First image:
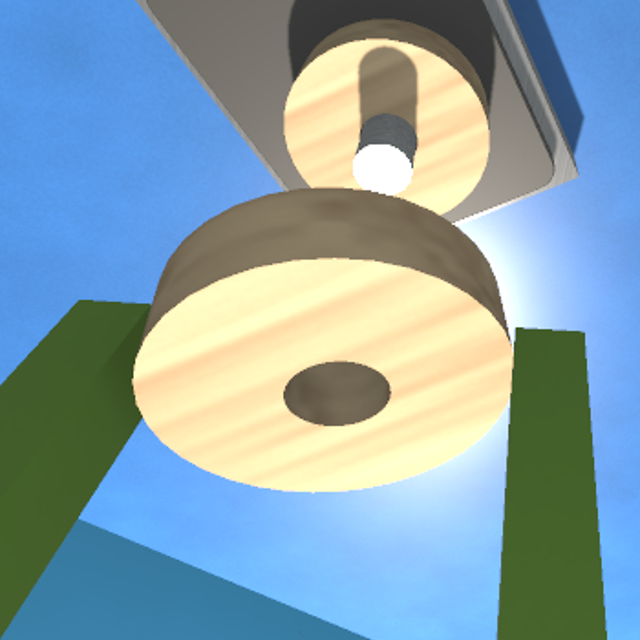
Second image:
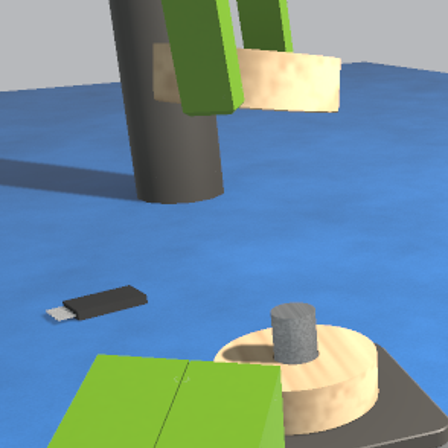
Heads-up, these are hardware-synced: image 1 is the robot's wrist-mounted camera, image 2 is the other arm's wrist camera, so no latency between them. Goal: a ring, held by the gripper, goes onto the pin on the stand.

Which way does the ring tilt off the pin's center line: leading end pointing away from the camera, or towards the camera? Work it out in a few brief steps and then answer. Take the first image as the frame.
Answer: Leading end at (339, 320)
10 mm back along its center line: (338, 386)
If it were straight, that would be at (325, 382)
The difference has a component of 2.3 px away from the camera
At about 6.28 px/mm, that's 2.3 / 6.28 = 0.4 mm
Its tail end leans asin(0.4 / 10) = 2° that way, so its leading end points towards the camera
Final answer: towards
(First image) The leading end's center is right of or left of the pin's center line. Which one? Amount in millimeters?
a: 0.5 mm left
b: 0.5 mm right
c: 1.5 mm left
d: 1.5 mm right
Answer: c
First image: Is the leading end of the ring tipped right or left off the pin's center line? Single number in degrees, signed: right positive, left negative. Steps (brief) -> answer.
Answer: Leading end at (339, 320)
10 mm back along its center line: (338, 386)
If it were straight, that would be at (325, 382)
The difference has a component of 13.9 px right
At about 9.58 px/mm, that's 13.9 / 9.58 = 1.5 mm
Its tail end leans asin(1.5 / 10) = 9° that way, so its leading end points left
Final answer: -9
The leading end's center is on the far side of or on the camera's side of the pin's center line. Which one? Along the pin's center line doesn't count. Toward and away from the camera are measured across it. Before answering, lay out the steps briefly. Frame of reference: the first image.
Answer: The first image: leading end at (339, 320), pin at (382, 170)
The second image: leading end at (248, 105), pin at (292, 310)
Let g be the gap along the axis, d the offset away from the first image's camera, and s the offset to the right in the first image
s ≈ -1.5 mm
In the first image it looks 18.4 mm out along the axis: 0.5 g + 0.86 d + 0.01 s = 18.4
In the second image it looks 44.5 mm out along the axis: 0.93 g - 0.17 d + 0.32 s = 44.5
Solving: g = 47.3 mm, d = -6.1 mm
Final answer: camera's side
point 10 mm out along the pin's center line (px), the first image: (376, 200)
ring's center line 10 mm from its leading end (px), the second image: (248, 57)
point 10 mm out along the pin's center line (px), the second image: (289, 270)
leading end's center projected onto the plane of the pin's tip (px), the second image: (266, 309)
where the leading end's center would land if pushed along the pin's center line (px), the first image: (380, 138)
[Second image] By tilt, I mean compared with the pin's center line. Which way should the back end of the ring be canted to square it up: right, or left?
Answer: It should be canted left.
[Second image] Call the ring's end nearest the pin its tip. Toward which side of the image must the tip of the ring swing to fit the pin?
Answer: Right
